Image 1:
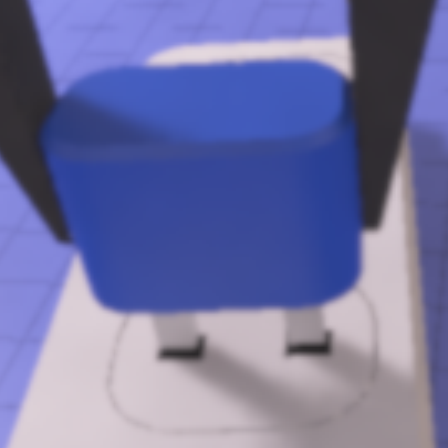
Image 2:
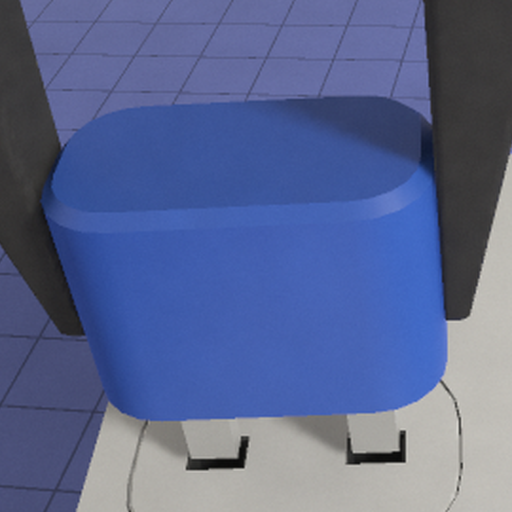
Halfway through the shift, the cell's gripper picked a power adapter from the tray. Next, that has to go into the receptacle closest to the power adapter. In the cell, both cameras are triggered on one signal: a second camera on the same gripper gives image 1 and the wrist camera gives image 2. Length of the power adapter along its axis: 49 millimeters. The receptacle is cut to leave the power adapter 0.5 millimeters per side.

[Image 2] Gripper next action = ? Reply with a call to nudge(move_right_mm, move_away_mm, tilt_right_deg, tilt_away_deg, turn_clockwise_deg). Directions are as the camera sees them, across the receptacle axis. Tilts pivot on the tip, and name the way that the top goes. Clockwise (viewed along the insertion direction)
nudge(-0.1, 0.5, 0, 0, 0)
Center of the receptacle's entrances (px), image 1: (245, 345)
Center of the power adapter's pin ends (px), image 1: (243, 338)
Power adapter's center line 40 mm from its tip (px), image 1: (208, 150)
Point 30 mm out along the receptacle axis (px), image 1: (220, 211)
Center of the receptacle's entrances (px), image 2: (296, 450)
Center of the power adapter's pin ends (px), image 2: (296, 446)
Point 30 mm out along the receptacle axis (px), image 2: (264, 285)
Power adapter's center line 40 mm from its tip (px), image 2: (251, 214)
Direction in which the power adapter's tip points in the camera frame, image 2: [0.06, 0.77, 0.64]
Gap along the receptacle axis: 1 mm
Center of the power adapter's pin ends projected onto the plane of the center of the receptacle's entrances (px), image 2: (297, 452)
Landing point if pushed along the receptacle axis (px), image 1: (244, 343)
